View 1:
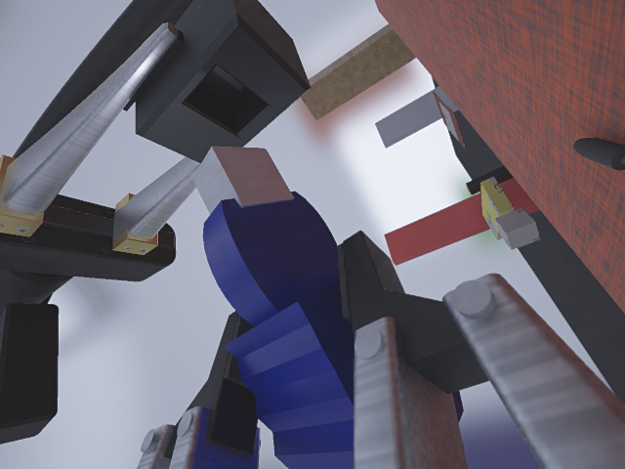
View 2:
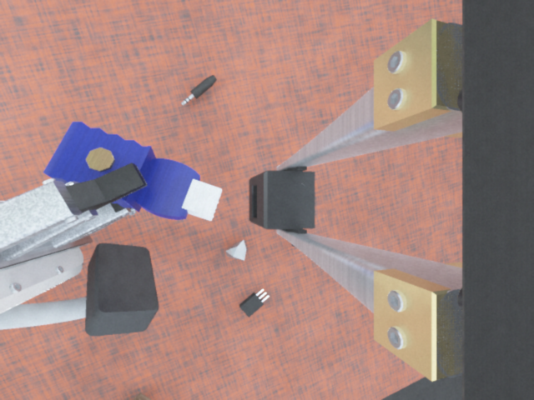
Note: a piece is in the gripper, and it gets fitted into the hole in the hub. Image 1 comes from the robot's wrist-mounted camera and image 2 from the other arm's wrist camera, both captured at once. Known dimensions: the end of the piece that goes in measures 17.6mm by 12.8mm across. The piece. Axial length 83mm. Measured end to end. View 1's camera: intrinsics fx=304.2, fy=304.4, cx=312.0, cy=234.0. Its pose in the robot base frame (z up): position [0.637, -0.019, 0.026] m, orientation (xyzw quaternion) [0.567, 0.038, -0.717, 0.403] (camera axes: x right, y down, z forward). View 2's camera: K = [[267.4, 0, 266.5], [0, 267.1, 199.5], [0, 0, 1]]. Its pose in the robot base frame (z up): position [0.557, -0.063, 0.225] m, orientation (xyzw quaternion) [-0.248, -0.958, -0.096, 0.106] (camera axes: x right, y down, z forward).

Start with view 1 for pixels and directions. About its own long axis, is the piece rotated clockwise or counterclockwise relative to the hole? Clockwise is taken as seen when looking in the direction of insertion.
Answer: Counterclockwise
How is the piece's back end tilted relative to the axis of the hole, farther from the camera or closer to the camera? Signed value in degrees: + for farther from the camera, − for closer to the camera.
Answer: +11
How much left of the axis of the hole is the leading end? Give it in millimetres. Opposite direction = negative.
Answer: +2.9
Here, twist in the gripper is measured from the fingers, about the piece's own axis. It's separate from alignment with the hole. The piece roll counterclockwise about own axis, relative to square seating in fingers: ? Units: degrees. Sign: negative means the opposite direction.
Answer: +13
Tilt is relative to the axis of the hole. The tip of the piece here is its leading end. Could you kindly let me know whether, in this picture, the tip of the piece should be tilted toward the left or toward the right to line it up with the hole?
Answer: The tip should be tilted toward the right.
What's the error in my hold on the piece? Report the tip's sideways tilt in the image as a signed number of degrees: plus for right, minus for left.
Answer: -16°
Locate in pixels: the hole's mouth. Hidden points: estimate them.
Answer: (229, 105)
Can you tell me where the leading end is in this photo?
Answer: (229, 161)
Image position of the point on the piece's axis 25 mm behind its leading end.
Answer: (271, 239)
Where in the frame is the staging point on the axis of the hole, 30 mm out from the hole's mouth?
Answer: (244, 181)
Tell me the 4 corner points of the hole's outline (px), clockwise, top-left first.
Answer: (217, 66), (269, 106), (238, 135), (185, 103)
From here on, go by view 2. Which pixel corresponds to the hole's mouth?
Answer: (254, 201)
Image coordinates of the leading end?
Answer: (216, 205)
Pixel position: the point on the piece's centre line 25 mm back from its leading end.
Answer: (175, 191)
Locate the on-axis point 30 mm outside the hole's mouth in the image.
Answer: (204, 201)
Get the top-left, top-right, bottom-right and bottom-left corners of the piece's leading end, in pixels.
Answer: (222, 189), (220, 195), (211, 220), (212, 216)
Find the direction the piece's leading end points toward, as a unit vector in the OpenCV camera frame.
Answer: [0.93, 0.32, 0.15]
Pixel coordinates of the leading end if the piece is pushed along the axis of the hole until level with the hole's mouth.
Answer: (254, 205)
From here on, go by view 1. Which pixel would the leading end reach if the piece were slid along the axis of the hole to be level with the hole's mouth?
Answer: (219, 105)
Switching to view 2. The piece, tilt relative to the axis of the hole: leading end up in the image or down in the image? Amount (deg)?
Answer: 19° down
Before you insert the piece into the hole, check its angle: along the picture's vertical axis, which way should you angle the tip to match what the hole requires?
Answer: Up
